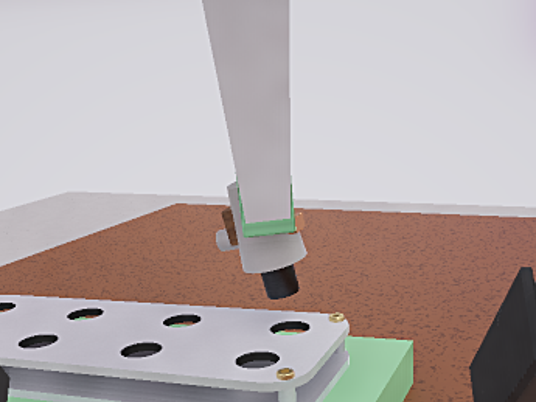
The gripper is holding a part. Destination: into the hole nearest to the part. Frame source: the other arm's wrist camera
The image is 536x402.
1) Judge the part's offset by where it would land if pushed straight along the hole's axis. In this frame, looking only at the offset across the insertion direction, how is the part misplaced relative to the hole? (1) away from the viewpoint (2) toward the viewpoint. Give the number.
1
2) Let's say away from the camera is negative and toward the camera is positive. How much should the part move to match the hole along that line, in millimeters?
+4.8 mm
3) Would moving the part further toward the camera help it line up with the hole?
Yes
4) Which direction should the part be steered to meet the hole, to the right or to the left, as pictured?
It should be steered to the right.
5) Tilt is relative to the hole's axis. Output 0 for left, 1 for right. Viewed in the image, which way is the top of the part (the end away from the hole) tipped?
0
